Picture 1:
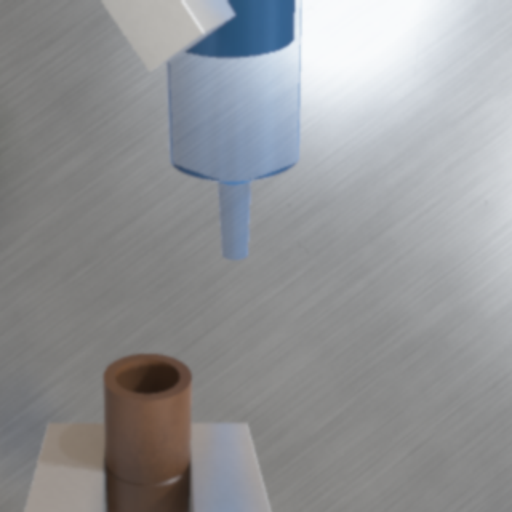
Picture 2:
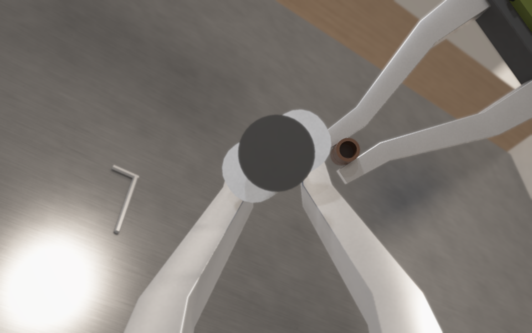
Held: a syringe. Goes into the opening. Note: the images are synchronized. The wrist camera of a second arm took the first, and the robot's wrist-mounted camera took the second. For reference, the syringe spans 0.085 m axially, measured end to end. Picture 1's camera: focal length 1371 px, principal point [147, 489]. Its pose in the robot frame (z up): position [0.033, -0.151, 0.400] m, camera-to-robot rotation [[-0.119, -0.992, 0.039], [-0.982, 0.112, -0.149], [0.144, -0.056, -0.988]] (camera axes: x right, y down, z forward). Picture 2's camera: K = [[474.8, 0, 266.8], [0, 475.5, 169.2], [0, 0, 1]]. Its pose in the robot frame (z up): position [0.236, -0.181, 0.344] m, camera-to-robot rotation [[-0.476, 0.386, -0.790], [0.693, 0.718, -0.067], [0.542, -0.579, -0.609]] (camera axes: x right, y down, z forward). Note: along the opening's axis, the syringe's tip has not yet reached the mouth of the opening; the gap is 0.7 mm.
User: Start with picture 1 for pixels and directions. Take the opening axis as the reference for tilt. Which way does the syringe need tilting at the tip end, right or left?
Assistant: Left
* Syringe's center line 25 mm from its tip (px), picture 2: [276, 161]
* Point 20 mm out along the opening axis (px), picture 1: [147, 219]
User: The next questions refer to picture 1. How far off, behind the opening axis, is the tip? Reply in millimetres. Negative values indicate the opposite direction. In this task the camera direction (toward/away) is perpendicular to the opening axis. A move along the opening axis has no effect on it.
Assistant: +30.0
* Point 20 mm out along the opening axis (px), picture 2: [355, 143]
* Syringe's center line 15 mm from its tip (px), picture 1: [234, 147]
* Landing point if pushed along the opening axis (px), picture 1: [234, 259]
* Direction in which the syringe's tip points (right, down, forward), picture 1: [0.04, 0.82, 0.58]
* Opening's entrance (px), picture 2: [348, 149]
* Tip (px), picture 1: [234, 254]
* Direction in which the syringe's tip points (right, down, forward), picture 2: [0.02, 0.02, 1.00]
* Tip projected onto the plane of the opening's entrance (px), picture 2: [276, 164]
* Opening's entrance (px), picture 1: [147, 376]
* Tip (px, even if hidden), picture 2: [276, 164]
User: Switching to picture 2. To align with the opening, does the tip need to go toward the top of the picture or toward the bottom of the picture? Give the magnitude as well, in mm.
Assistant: 6.3 mm up
